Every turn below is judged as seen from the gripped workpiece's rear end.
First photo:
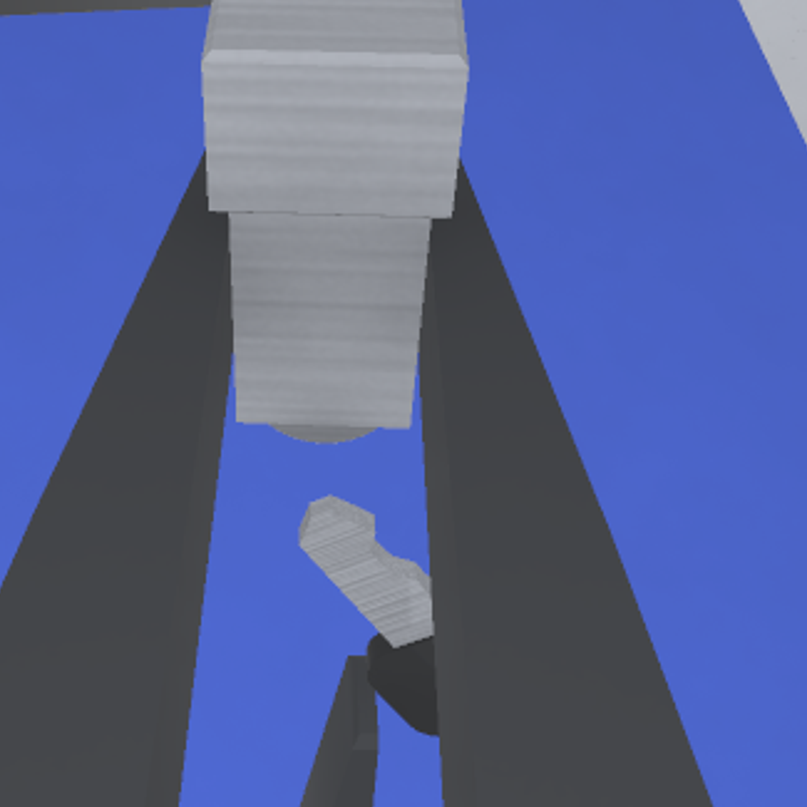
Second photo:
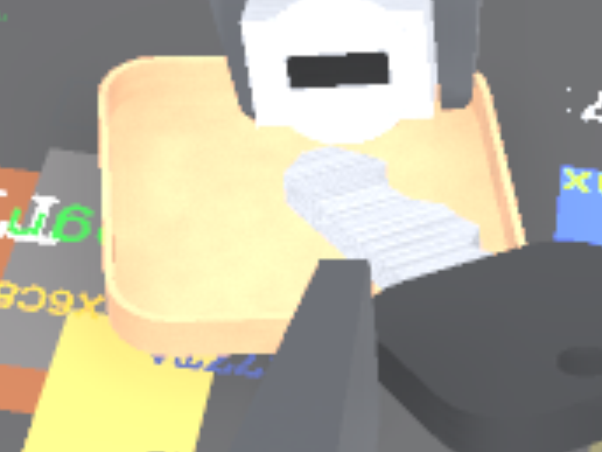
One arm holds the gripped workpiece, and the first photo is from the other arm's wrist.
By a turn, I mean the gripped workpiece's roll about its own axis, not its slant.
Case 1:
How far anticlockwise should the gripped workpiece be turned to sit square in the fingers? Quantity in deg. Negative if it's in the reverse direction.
-1
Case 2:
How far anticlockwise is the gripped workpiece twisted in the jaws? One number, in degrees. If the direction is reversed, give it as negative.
1
